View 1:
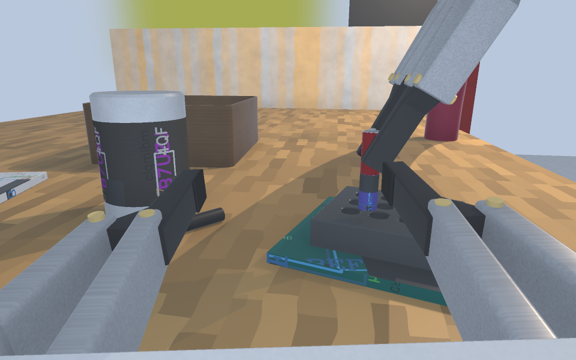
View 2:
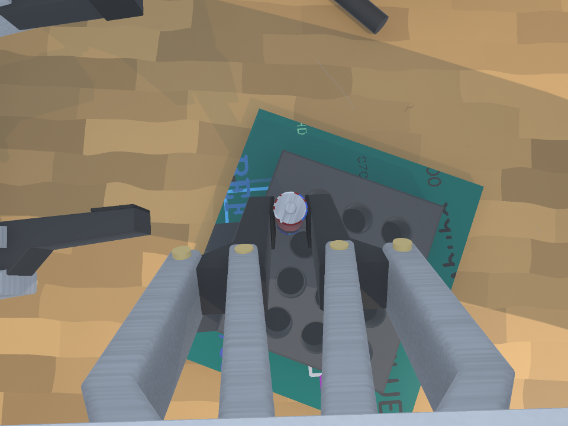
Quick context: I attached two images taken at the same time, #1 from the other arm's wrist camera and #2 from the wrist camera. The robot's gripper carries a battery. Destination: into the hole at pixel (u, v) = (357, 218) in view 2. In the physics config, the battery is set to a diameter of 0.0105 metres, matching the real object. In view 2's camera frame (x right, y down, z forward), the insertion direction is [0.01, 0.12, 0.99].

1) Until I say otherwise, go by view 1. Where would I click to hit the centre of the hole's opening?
x=357, y=201
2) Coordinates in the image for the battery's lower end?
x=367, y=208
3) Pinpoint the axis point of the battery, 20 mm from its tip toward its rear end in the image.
x=369, y=174
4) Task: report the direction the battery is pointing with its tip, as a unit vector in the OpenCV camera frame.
[-0.01, 0.96, 0.27]
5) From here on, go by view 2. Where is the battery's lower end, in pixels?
x=289, y=222
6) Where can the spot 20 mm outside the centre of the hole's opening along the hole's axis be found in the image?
x=365, y=212
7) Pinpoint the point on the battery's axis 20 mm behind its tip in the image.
x=289, y=216
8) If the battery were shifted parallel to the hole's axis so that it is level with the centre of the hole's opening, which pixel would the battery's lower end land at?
x=289, y=223
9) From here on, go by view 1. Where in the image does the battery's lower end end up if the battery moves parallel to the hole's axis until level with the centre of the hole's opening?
x=366, y=218
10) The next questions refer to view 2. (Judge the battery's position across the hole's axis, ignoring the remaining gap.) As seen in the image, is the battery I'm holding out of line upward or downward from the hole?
downward
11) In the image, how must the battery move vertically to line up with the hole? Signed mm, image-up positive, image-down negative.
+2.3 mm
